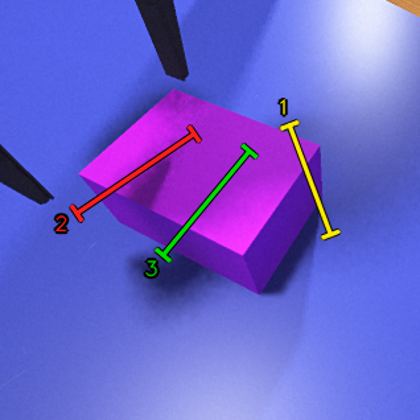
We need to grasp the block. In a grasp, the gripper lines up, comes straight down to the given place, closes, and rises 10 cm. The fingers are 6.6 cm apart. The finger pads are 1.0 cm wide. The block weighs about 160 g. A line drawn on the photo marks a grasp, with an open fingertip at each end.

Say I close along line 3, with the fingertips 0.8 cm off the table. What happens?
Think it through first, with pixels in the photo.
Open fingertips: (163, 255) and (249, 151)
Way in: clear.
The fingers overlap it by 3.0 cm from their tips.
Width at the pads: 5.6 cm
Once gripped, the pads press on it head-on.
Weight: about 160 g
Center of mass: (214, 186), 0.5 cm horizontally from the middle of where it's gripped
The pads can hold that.
Answer: It's held firmly, and lifts cleanly.
